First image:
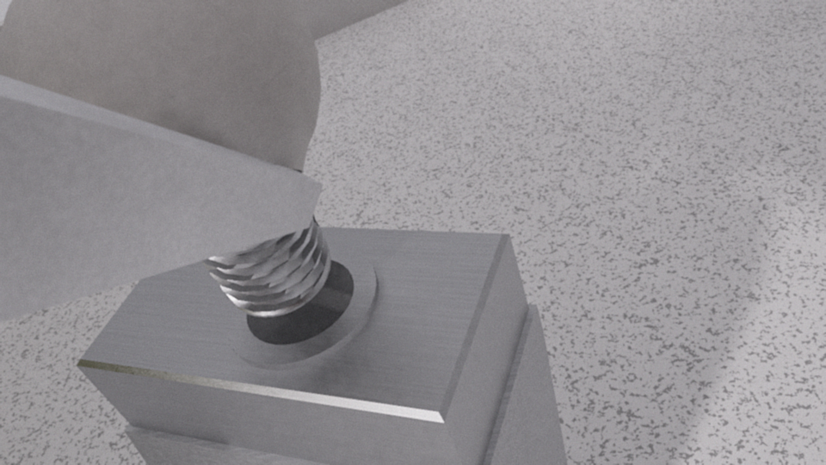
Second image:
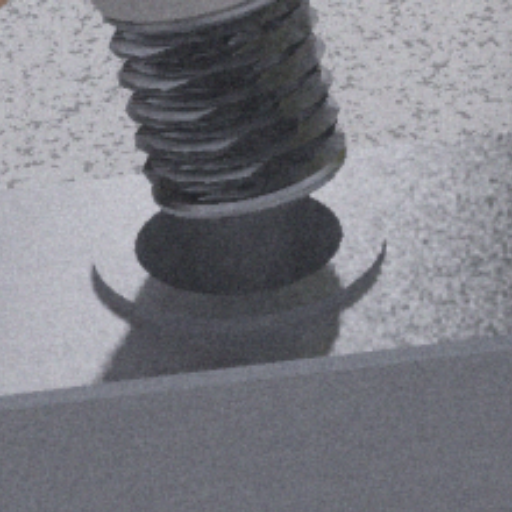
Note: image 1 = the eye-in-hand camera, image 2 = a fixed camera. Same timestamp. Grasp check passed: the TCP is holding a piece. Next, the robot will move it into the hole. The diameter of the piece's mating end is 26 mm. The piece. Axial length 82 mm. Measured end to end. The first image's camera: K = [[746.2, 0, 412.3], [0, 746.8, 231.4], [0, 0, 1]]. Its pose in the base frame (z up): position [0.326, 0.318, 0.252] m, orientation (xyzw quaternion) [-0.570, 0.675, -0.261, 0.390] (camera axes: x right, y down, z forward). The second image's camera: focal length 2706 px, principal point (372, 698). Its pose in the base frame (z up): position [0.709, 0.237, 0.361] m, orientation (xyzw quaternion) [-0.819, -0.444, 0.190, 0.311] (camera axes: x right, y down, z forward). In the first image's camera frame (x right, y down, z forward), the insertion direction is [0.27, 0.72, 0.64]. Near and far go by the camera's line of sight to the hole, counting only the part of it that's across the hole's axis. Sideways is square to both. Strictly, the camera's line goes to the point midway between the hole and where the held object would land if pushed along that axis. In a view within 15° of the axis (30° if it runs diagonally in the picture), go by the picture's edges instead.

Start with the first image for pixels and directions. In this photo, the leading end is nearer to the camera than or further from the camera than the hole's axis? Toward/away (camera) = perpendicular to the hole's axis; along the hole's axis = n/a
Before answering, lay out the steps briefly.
The first image: leading end at (278, 271), hole at (299, 299)
The second image: leading end at (250, 178), hole at (238, 239)
Let g be the gap along the axis, d the offset away from the first image's camera, and s the offset to the right in the first image
s ≈ -1.1 mm
In the first image it looks 7.9 mm out along the axis: 0.76 g + 0.66 d = 7.9
In the second image it looks 7.3 mm out along the axis: 0.86 g - 0.33 d - 0.39 s = 7.3
Solving: g = 8.7 mm, d = 1.9 mm
Answer: Further
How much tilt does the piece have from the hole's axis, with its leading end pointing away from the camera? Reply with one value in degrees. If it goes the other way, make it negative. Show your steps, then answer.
If it were straight, the piece would be seen about 52° from end-on
It's seen about 40° from end-on
Its tail end leans 52 - 40 = 12° nearer to the camera, so its leading end points further from the camera
Answer: 12
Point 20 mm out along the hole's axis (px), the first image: (266, 238)
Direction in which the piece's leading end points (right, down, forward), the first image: [0.19, 0.60, 0.78]
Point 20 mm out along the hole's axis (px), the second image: (224, 97)
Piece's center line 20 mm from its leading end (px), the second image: (212, 26)
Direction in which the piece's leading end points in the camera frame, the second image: [0.21, 0.82, 0.54]
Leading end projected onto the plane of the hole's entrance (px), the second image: (256, 239)
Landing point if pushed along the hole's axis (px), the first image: (293, 296)
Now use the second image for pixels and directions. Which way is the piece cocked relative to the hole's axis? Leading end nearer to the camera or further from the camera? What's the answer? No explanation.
Nearer
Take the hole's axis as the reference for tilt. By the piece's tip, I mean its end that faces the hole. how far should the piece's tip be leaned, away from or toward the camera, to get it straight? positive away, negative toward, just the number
+8°
